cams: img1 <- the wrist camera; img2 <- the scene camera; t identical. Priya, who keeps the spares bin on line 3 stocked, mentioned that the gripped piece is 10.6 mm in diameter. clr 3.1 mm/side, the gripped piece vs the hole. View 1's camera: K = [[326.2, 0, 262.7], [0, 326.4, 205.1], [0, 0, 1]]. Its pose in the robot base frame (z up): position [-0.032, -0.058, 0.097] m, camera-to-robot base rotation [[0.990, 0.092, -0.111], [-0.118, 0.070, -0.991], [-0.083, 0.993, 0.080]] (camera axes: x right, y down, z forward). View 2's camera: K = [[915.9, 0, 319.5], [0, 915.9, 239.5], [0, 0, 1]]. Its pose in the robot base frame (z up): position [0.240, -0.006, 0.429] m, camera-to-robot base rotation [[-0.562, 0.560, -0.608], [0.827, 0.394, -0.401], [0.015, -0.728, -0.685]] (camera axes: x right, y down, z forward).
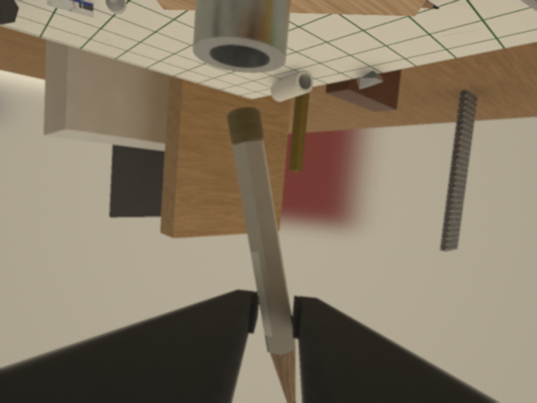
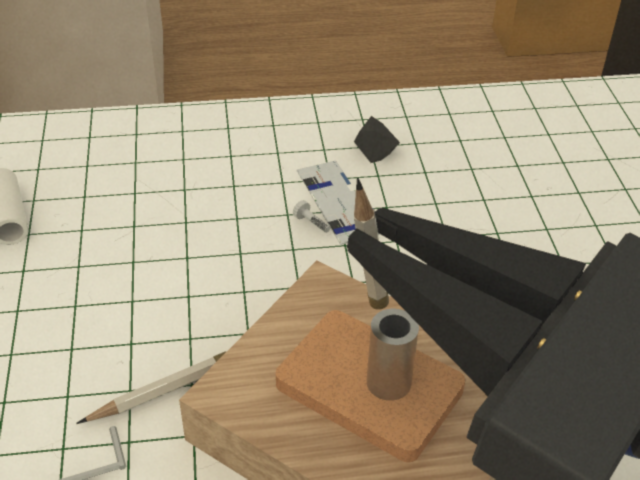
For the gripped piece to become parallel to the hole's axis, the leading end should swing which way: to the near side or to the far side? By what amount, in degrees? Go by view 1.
Near side, 1°
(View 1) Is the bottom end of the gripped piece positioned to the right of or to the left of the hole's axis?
Right
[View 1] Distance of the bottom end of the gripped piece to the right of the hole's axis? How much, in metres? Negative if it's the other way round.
0.0020
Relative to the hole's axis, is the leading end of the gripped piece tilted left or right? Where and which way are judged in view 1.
Left
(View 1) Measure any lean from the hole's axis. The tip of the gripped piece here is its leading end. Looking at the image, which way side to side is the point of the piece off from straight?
Left
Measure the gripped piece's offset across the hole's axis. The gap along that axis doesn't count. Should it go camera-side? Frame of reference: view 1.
Yes.
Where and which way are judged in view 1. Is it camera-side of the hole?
No.
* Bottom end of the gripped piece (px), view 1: (242, 110)
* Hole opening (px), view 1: (239, 57)
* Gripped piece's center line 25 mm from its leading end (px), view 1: (255, 190)
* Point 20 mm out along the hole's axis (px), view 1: (234, 130)
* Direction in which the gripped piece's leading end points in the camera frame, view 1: [-0.16, -0.98, -0.08]
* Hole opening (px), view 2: (394, 326)
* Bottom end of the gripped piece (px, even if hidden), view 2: (379, 302)
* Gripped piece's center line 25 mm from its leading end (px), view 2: (374, 275)
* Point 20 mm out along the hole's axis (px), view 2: (397, 300)
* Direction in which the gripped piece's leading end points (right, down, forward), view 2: [0.14, 0.58, 0.80]
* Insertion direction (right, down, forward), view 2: [-0.02, 0.73, 0.68]
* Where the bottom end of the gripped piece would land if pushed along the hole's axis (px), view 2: (377, 317)
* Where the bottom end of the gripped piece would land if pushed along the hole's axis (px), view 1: (245, 70)
